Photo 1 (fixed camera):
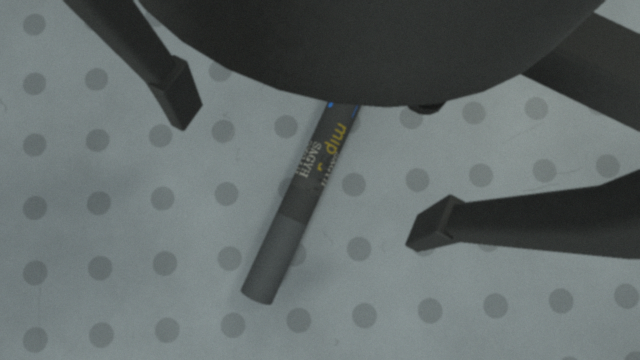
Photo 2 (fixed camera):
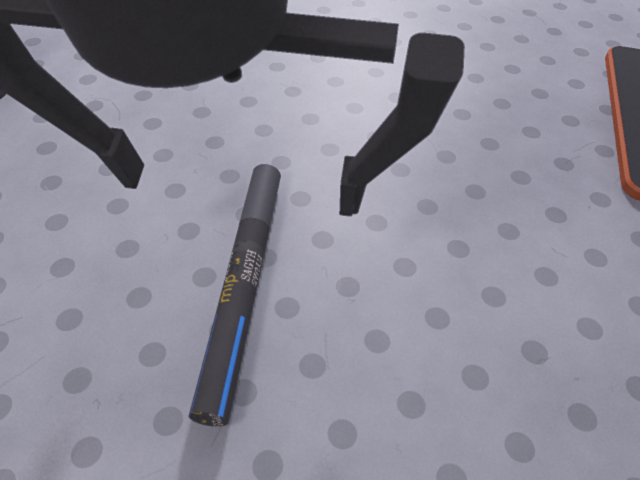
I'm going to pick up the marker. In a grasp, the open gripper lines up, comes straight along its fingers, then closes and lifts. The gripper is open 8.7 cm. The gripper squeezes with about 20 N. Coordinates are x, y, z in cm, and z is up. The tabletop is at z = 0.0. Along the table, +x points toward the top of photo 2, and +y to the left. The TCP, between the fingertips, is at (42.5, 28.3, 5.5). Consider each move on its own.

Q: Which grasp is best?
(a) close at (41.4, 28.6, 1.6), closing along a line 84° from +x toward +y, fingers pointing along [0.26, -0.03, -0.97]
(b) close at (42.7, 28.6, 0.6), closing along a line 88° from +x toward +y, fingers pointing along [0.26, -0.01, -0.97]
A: (b)

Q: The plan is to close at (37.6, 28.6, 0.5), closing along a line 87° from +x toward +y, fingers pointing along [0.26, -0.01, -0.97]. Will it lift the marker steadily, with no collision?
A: Yes

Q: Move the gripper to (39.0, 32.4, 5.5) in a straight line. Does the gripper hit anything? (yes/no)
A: no
